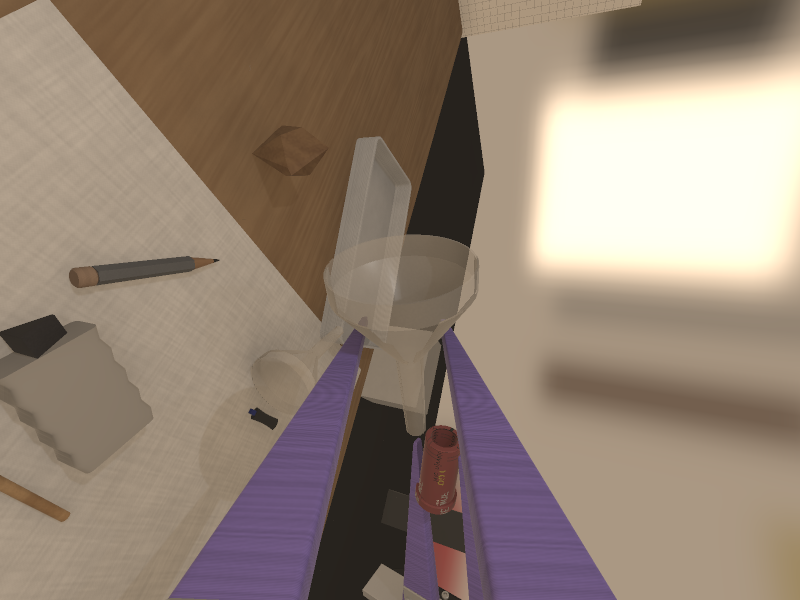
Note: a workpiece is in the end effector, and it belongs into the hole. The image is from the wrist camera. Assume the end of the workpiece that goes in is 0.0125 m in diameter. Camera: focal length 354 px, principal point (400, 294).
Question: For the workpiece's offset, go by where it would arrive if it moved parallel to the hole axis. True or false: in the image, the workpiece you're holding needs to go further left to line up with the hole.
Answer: False
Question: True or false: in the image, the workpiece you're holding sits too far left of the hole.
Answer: True
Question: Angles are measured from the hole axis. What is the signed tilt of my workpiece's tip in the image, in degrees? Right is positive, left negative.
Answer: 7°
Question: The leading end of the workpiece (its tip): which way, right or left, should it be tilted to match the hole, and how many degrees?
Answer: Left, 7°
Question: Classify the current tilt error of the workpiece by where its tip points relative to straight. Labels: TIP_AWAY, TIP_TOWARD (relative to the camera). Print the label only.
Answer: TIP_AWAY
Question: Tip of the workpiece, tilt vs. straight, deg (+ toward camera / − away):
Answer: -13°
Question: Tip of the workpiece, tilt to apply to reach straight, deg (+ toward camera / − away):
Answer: 13°
